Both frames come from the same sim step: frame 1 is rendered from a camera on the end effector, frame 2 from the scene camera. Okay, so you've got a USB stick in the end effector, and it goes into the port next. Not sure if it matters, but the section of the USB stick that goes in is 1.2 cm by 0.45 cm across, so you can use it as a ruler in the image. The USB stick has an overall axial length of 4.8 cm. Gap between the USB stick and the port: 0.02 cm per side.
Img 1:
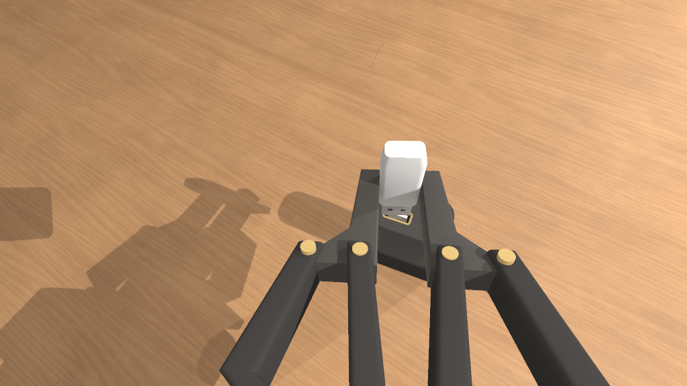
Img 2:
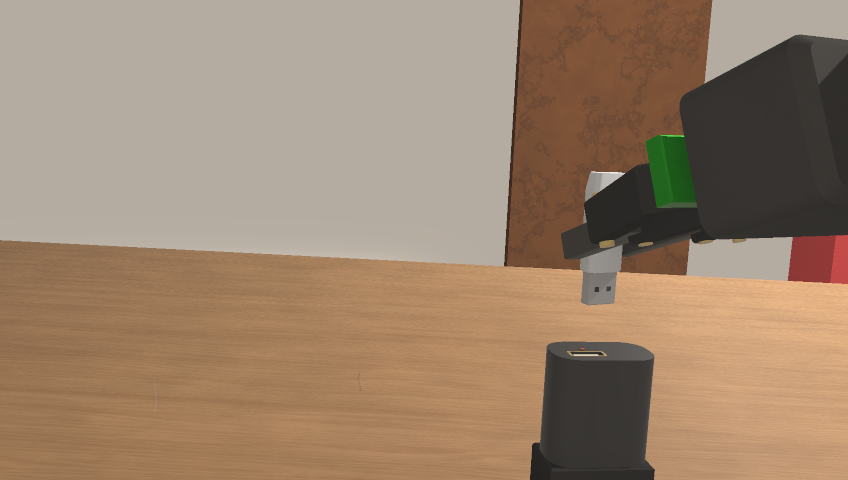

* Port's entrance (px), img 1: [397, 215]
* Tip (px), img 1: [395, 210]
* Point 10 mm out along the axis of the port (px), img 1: [398, 206]
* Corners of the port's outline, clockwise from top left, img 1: [387, 206], [411, 214], [408, 223], [384, 215]
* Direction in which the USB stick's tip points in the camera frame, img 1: [0.08, 0.44, 0.89]
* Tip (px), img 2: [597, 303]
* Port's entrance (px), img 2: [586, 353]
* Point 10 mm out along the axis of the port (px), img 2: [588, 327]
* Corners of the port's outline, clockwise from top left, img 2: [569, 351], [600, 351], [604, 355], [573, 355]
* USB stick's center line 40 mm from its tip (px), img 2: [606, 193]
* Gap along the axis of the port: 21.1 mm
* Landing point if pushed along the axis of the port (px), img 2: [593, 359]
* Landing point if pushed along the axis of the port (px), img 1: [393, 227]
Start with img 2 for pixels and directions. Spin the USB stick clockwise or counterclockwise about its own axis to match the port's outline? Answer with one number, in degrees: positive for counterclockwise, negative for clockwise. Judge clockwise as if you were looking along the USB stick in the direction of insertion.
-18
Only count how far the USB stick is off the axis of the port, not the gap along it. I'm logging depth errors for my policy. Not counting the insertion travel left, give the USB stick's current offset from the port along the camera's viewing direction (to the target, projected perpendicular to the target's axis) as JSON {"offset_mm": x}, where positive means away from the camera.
{"offset_mm": -6.6}
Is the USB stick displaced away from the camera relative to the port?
No
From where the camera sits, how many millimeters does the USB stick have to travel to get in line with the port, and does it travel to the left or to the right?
2.5 mm, to the left
